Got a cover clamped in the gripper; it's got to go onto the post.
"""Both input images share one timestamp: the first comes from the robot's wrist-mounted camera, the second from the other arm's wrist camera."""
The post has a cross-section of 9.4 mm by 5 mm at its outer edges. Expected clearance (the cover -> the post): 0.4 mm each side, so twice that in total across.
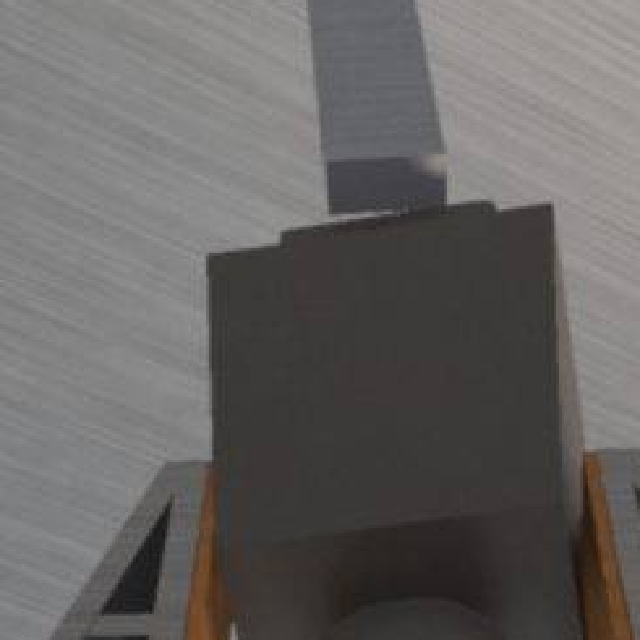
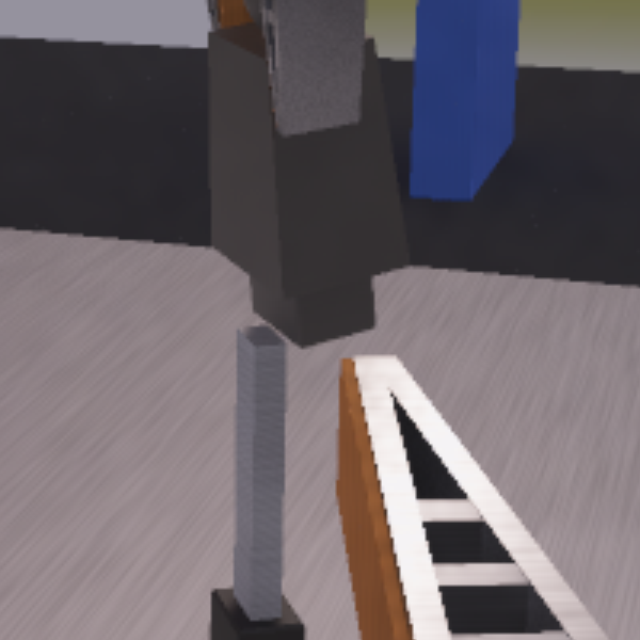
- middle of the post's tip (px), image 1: (386, 184)
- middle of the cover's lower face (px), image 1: (399, 285)
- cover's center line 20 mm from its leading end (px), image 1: (403, 416)
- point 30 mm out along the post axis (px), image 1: (423, 427)
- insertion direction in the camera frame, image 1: [-0.08, -0.60, 0.80]
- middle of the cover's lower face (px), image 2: (313, 319)
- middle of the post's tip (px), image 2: (261, 335)
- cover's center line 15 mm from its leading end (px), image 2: (305, 228)
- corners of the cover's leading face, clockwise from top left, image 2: (250, 311), (325, 290), (378, 328), (300, 350)
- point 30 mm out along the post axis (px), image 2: (264, 143)
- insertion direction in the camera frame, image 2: [0.01, 0.96, 0.28]
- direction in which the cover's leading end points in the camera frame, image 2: [0.11, 0.92, 0.37]
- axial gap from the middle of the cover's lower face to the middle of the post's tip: 2 mm
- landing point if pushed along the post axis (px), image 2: (313, 329)
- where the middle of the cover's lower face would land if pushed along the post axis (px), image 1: (397, 273)

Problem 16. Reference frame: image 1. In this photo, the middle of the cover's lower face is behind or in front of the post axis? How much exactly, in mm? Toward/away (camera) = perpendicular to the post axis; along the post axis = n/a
9 mm behind

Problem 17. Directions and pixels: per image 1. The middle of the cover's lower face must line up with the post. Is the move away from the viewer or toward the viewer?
toward

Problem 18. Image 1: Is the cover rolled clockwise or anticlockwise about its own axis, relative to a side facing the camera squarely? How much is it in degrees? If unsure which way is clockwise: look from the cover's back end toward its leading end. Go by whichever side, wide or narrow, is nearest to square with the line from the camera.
8 degrees anticlockwise

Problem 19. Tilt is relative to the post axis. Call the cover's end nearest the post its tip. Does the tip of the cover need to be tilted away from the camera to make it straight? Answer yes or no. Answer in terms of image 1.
no

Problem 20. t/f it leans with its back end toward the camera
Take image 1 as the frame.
true

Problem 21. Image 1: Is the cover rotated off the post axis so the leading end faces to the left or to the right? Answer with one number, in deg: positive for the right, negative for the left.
3

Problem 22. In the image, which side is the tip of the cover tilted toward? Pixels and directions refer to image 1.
Right

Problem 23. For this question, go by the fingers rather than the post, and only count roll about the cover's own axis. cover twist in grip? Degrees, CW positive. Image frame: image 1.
-8°

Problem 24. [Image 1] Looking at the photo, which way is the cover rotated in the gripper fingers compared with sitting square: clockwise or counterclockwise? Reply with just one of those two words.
counterclockwise

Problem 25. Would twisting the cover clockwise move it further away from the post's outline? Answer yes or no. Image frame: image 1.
No

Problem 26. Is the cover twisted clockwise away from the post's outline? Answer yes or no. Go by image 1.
No
